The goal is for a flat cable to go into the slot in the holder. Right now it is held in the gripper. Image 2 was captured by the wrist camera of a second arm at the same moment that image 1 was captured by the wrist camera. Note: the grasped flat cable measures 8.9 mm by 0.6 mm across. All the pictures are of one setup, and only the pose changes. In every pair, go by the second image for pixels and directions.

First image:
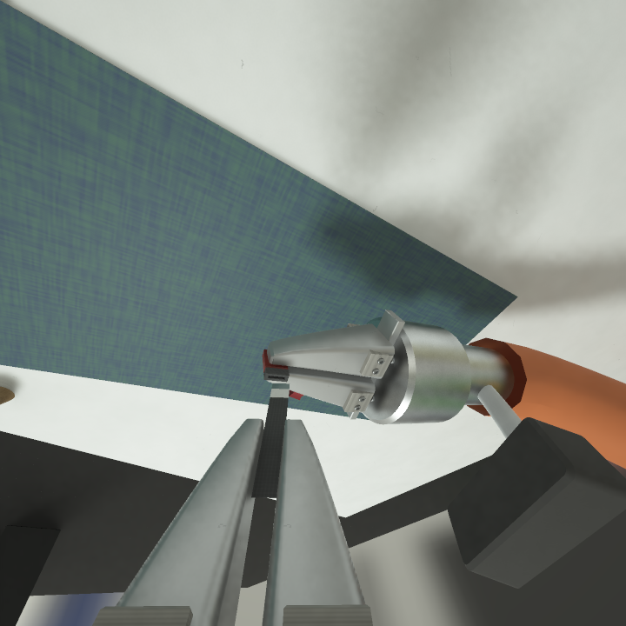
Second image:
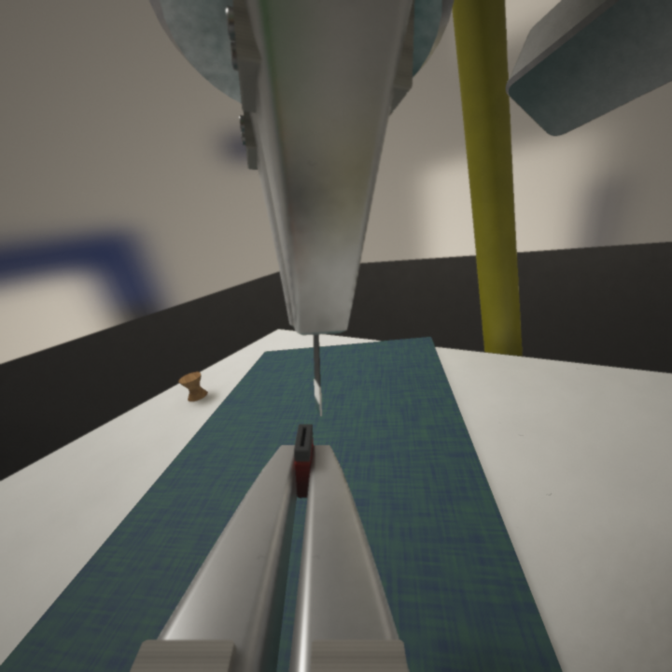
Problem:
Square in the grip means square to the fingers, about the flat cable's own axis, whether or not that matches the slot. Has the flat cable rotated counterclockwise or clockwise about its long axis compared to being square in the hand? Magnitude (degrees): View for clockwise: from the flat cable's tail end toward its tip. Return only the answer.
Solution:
0°
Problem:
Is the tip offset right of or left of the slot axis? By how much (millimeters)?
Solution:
Right, 6 mm
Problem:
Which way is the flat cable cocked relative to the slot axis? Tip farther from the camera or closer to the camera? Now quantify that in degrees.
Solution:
Closer, 12°
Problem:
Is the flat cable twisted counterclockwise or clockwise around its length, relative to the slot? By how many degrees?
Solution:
Counterclockwise, 15°
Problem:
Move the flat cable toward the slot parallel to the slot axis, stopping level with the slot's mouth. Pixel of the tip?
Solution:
(319, 435)

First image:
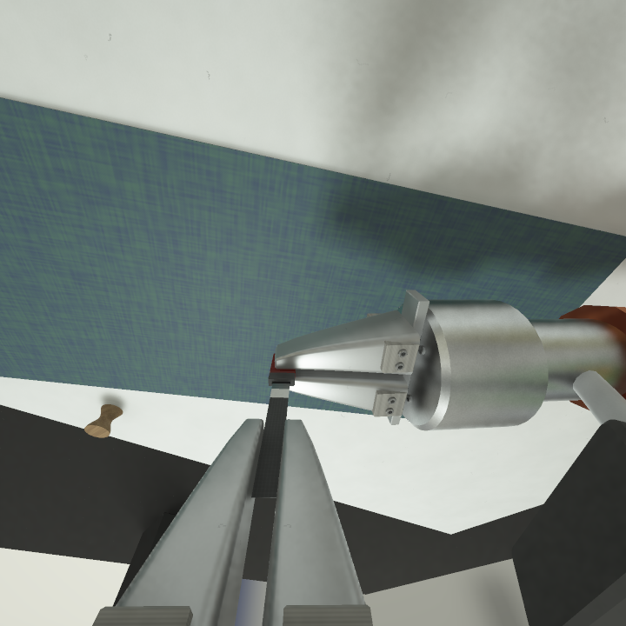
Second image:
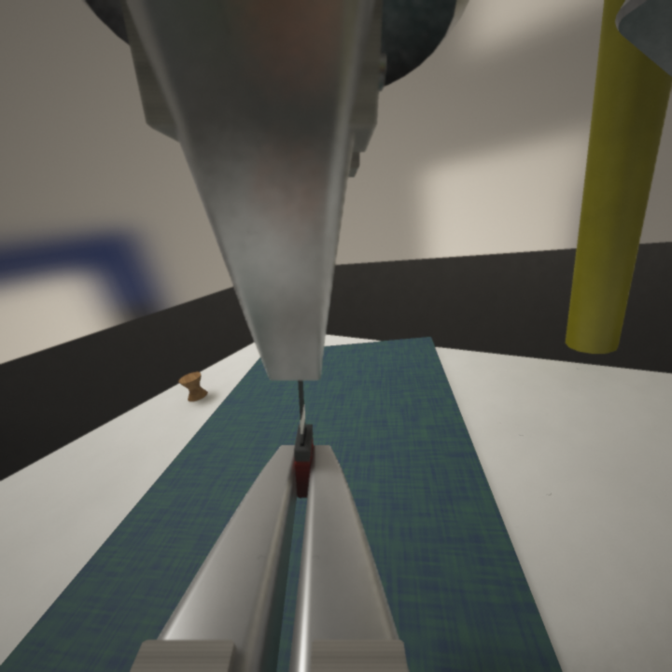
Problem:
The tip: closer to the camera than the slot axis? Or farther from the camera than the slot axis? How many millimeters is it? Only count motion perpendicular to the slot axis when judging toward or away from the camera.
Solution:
0 mm
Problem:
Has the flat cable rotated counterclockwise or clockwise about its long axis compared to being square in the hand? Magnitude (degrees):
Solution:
0°
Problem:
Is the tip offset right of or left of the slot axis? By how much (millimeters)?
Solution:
0 mm
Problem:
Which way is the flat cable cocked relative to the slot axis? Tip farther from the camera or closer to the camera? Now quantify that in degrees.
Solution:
0°
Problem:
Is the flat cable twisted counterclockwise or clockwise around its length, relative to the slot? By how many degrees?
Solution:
0°
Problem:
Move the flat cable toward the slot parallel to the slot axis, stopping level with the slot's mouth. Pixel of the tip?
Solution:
(303, 436)
